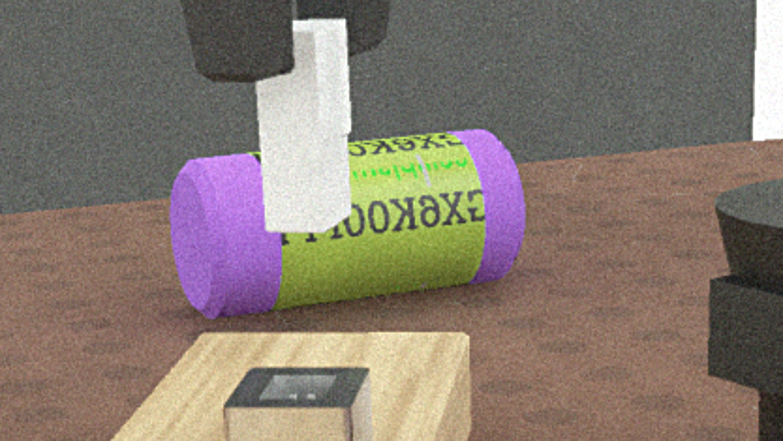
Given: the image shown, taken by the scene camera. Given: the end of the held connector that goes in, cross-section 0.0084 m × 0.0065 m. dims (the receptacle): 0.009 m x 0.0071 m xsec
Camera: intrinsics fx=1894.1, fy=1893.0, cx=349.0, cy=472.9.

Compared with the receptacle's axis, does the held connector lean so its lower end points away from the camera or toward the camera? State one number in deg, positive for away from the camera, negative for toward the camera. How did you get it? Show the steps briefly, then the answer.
If it were straight, the held connector would be seen about 79° from end-on
It's seen about 79° from end-on
Its rear end leans 79 - 79 = 0°
Answer: 0
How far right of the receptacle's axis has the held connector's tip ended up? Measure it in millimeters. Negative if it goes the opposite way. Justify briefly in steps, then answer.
Lower end at (309, 224), receptacle at (298, 387)
Gap along the axis ≈ 18.4 mm
Pushed straight in, it lands at (317, 393)
Its miss has a component of 18.6 px right
Scale that way ≈ 9.26 px/mm
Offset = 18.6 / 9.26 = 2.0 mm
Answer: 2.0
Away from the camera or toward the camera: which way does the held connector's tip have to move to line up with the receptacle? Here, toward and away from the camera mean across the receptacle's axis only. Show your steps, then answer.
Lower end at (309, 224), receptacle at (298, 387)
Gap along the axis ≈ 18.4 mm
Pushed straight in, it lands at (317, 393)
Its miss has a component of 7.5 px toward the camera
Scale that way ≈ 2.6 px/mm
Offset = 7.5 / 2.6 = 2.9 mm
Answer: away
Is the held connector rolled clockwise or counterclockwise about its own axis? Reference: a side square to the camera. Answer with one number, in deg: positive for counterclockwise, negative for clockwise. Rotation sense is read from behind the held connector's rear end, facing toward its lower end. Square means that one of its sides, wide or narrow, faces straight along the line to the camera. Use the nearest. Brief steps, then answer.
Across its lower end, its midline runs from (280, 224) to (338, 224)
Square to the camera, that would run from (278, 226) to (340, 222)
So it's rolled about 20° clockwise
Answer: -20
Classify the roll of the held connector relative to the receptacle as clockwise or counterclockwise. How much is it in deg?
clockwise, 9°
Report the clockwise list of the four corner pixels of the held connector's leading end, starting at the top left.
(266, 232), (293, 215), (351, 216), (326, 233)
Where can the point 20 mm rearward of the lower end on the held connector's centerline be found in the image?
(297, 28)
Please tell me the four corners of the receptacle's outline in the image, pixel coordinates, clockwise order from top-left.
(274, 375), (336, 375), (323, 399), (258, 398)
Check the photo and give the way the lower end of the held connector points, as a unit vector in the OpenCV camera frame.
[0.05, 0.94, 0.33]
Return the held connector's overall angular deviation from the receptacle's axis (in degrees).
1°
